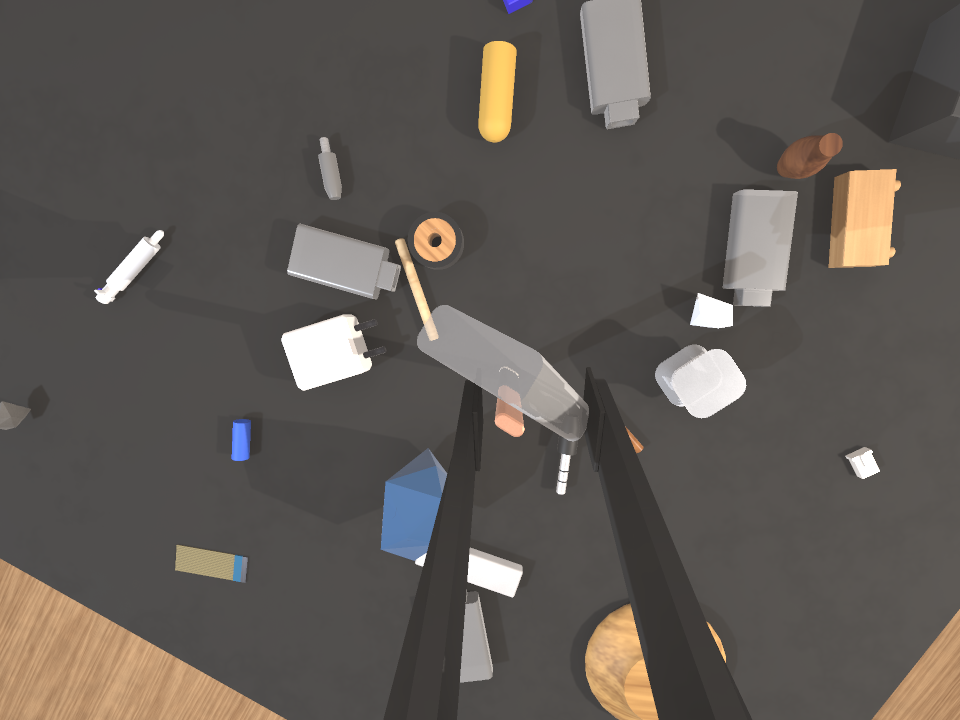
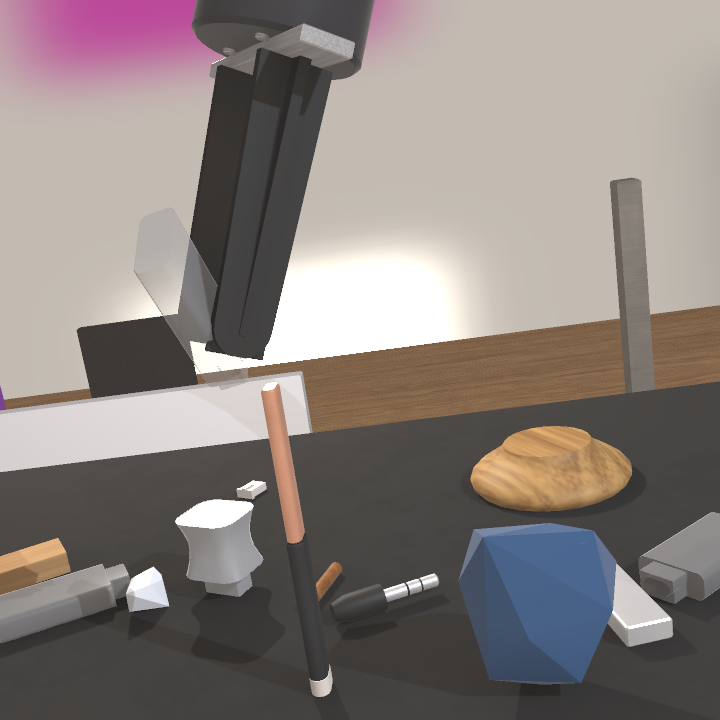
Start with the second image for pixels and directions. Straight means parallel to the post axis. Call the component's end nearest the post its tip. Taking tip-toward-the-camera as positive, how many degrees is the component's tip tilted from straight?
-28.6 degrees
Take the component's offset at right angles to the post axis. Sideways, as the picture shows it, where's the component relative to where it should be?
Too far left
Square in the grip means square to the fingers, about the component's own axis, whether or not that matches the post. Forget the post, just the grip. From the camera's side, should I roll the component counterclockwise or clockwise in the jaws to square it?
counterclockwise
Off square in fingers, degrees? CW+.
+34.1°
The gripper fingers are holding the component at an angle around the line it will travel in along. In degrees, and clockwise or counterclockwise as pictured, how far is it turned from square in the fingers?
34.1 degrees, clockwise
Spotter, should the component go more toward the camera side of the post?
Yes
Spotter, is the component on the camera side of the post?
No
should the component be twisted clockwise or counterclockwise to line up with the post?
clockwise
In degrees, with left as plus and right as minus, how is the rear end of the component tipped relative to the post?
+15.4°
